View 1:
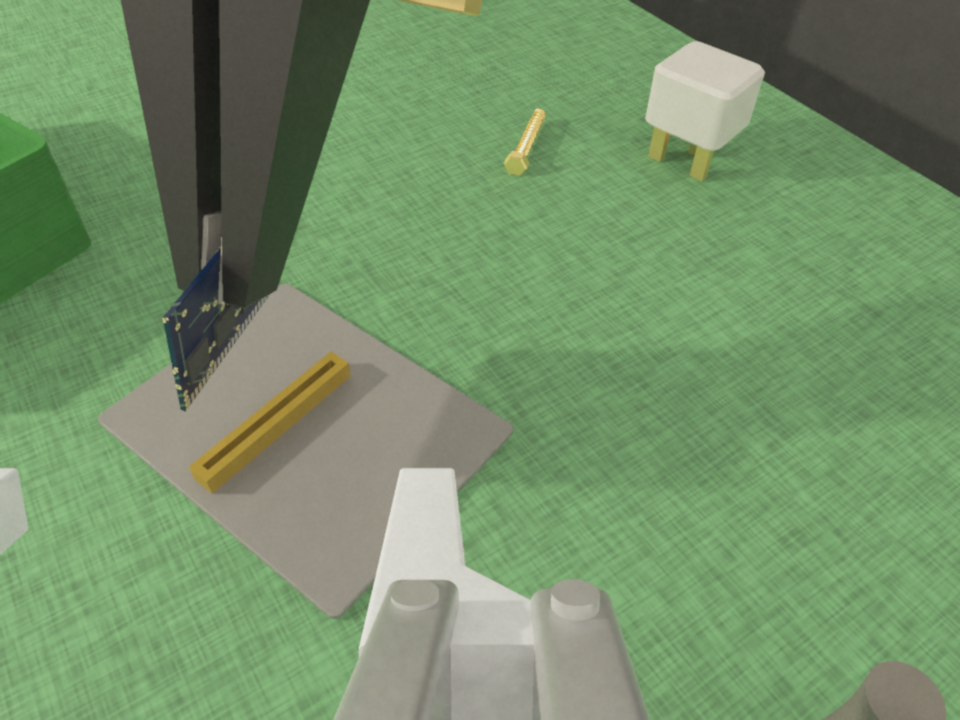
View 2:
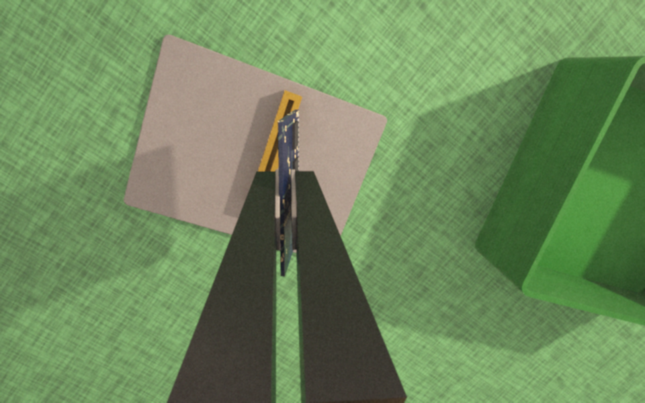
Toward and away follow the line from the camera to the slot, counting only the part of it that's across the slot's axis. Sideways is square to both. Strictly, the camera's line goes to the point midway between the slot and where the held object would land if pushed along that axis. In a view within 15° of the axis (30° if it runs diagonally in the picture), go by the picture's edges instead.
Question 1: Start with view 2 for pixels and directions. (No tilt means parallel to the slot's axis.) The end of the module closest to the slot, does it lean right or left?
It leans right.
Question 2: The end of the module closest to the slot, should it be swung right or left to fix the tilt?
It should be swung left.
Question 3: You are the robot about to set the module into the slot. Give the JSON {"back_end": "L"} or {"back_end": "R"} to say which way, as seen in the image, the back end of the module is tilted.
{"back_end": "L"}
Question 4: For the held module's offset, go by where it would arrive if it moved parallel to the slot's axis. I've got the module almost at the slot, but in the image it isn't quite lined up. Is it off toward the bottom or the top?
bottom
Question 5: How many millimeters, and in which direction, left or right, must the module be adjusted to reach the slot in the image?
10 mm, left
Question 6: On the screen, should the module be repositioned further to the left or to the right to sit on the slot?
It should be repositioned further to the left.
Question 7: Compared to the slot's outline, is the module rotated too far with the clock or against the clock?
against
